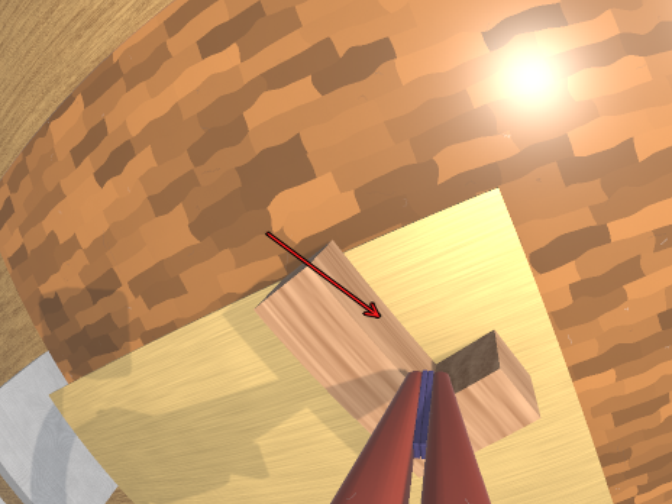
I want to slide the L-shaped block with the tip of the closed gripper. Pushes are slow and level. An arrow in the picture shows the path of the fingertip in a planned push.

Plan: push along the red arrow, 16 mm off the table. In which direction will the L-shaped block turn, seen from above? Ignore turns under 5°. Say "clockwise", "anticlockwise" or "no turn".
clockwise
